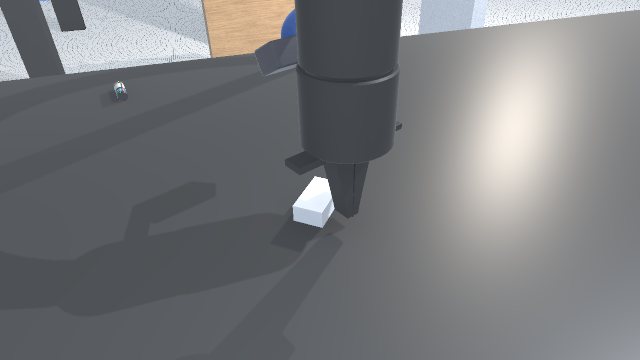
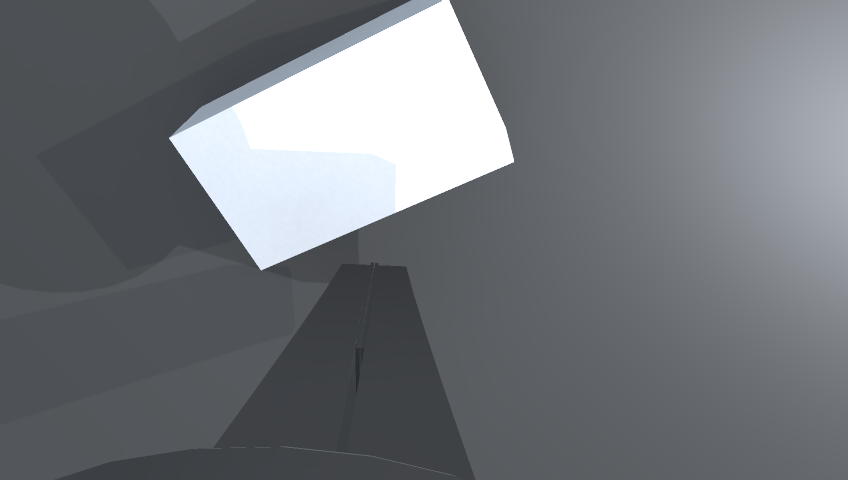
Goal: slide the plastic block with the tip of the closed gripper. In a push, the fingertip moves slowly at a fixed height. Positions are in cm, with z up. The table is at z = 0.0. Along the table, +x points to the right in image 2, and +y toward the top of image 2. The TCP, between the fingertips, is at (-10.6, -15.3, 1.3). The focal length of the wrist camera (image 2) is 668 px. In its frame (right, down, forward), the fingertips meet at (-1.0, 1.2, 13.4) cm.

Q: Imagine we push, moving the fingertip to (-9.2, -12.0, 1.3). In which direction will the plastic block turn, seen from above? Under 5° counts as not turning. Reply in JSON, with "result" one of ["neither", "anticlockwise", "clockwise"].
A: {"result": "anticlockwise"}

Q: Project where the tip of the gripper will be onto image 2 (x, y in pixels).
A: (447, 145)

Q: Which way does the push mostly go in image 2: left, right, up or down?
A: up

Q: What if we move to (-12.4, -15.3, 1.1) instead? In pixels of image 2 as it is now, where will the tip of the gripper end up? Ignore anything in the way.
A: (287, 294)

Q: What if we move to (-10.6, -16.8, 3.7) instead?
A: (365, 446)

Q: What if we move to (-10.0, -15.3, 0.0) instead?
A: (407, 269)

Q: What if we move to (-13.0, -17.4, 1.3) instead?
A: (269, 381)
